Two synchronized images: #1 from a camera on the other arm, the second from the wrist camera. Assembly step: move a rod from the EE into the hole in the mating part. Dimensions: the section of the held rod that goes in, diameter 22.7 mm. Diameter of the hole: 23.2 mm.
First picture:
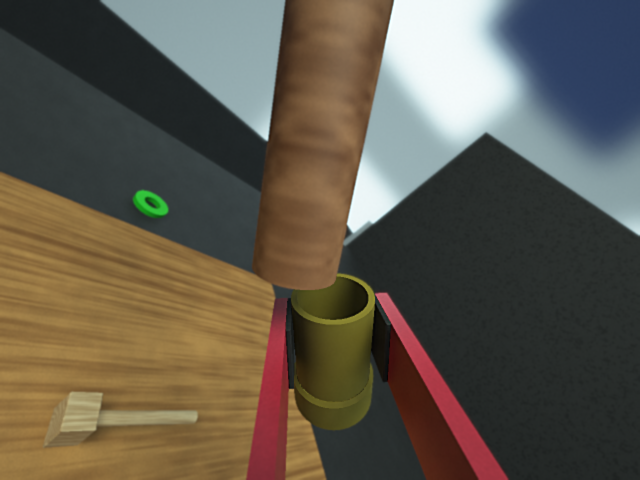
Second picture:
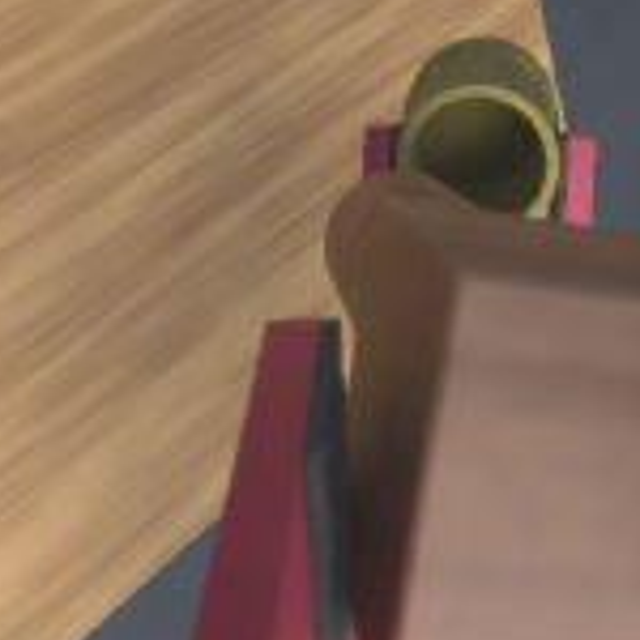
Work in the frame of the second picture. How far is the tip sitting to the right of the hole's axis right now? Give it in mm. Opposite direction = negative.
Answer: -10.2
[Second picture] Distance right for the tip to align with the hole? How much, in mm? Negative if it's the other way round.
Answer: 10.2
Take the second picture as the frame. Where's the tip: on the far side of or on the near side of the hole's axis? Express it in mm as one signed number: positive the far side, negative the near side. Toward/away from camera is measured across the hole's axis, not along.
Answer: 10.4
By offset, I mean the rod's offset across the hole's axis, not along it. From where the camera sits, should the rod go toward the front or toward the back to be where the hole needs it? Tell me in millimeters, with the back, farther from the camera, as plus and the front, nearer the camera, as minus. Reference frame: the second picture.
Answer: -10.4 mm
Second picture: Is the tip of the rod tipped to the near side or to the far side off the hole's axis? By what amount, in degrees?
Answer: 10° to the far side
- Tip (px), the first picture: (294, 270)
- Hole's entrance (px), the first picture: (332, 295)
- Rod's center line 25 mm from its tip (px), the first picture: (310, 177)
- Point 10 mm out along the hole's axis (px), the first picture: (332, 269)
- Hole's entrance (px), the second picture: (477, 165)
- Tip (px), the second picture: (398, 243)
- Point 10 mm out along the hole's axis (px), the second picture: (476, 180)
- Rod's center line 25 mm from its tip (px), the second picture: (424, 273)
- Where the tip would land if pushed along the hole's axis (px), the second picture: (406, 214)
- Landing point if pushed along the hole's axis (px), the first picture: (297, 316)
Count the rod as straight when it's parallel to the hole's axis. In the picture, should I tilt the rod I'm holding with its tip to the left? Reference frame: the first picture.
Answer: No
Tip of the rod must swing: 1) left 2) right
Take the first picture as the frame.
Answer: 2
